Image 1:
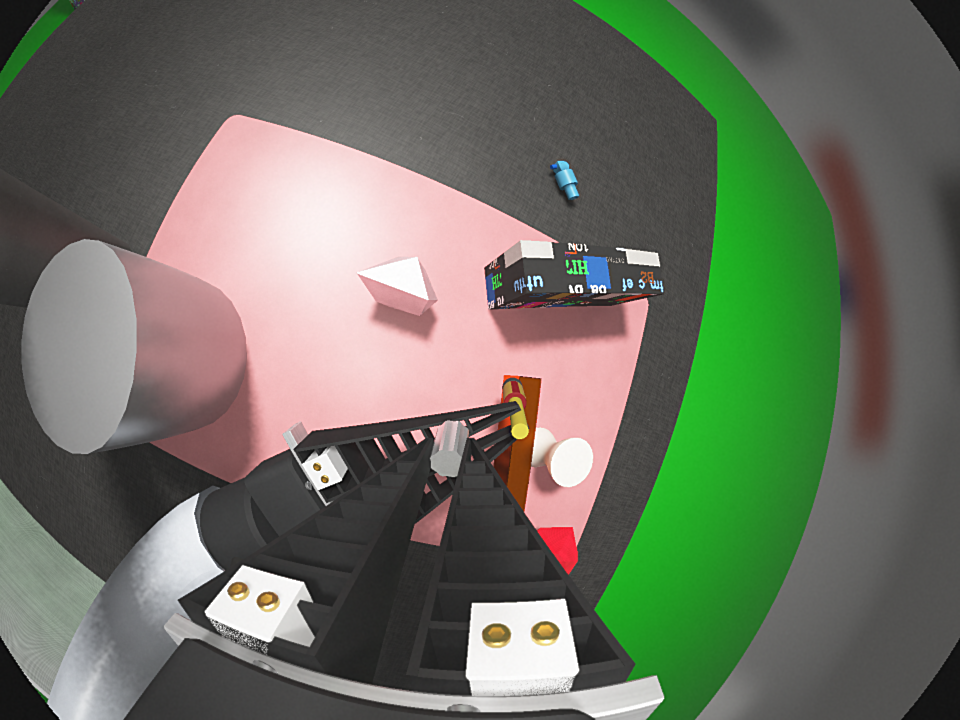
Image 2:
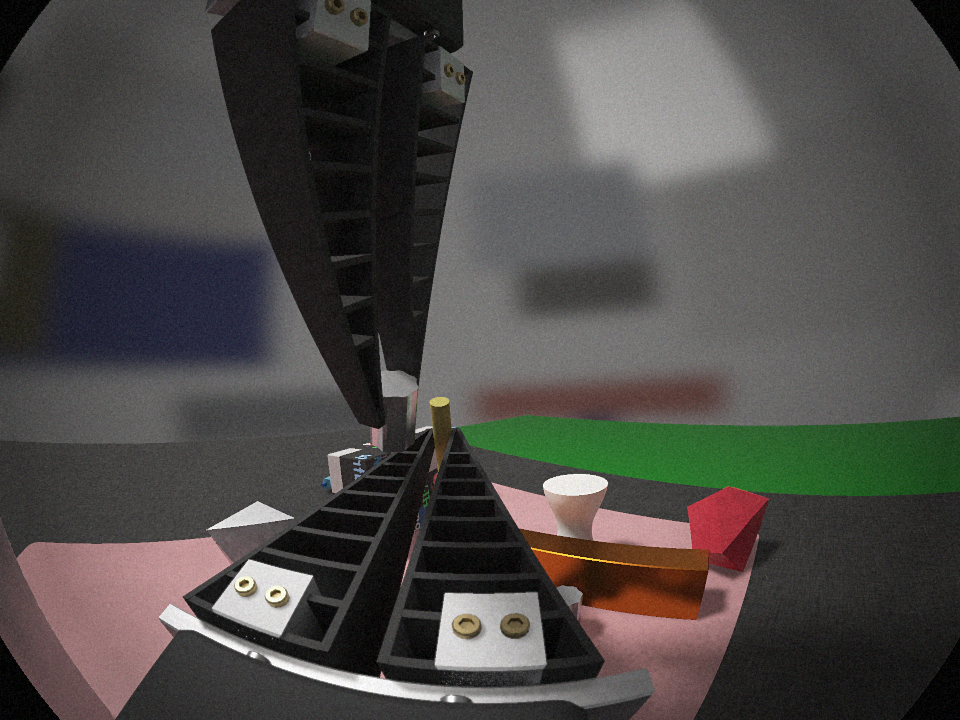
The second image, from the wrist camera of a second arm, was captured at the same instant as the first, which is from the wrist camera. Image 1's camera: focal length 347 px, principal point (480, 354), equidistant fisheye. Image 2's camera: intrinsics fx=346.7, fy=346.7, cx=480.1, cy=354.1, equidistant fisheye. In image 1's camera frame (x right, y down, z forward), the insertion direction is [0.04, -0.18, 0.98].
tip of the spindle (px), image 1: (520, 431)
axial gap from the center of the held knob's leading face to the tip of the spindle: 0.23 cm
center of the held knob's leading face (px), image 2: (392, 438)
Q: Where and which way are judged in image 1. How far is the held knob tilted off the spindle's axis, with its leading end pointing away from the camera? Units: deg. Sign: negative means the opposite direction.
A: -12
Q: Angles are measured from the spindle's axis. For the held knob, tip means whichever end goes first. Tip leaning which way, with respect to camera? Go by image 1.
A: Toward the camera.
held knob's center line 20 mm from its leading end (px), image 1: (448, 458)
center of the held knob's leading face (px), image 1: (453, 433)
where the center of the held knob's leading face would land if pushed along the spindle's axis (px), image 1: (453, 431)
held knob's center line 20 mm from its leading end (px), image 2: (393, 392)
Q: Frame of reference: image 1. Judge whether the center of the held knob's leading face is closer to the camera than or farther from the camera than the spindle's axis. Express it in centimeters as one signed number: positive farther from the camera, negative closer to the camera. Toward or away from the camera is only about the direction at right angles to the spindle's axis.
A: +0.20
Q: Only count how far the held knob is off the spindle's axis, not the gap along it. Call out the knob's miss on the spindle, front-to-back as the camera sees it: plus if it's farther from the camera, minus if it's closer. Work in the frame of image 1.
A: +2.0 mm
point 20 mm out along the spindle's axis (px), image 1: (523, 448)
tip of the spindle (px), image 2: (439, 401)
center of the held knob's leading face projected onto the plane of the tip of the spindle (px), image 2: (393, 443)
